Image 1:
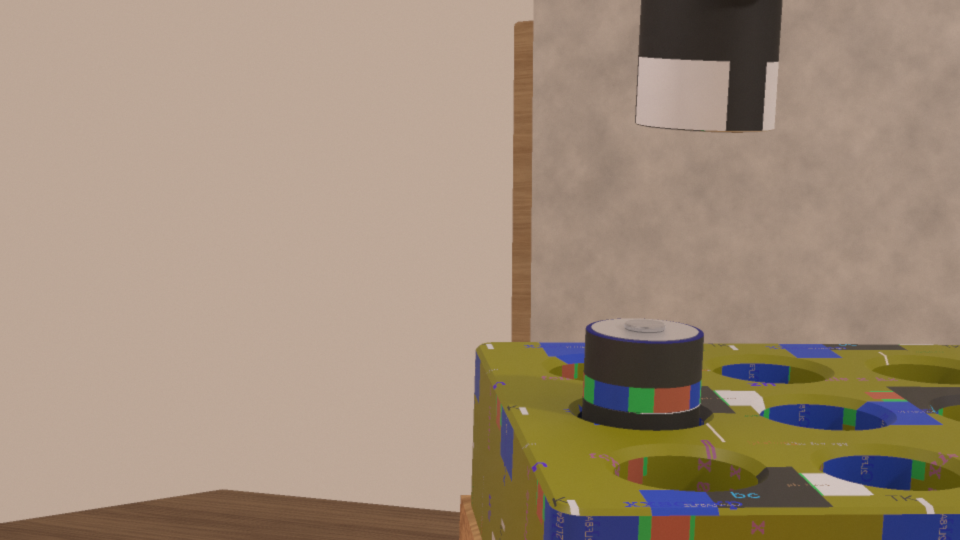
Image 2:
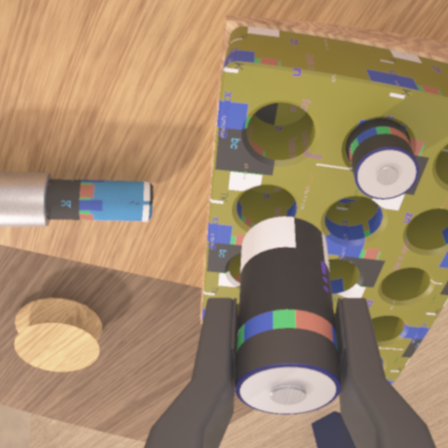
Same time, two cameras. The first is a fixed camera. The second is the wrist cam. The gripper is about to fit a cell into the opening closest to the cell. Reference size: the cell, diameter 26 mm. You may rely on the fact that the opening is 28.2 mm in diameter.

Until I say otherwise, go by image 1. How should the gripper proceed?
It's lined up and straight, so guide it straight in.
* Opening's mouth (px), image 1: x=685, y=466
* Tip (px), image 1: x=704, y=127
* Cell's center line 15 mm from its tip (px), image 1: x=708, y=46
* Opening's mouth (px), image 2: x=281, y=134
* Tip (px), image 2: x=284, y=247
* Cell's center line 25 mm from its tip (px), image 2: x=286, y=312
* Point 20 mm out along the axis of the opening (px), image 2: x=281, y=162
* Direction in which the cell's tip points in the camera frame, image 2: [0.00, -0.76, 0.65]
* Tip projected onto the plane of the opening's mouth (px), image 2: x=280, y=134
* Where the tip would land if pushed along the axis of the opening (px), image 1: x=685, y=466
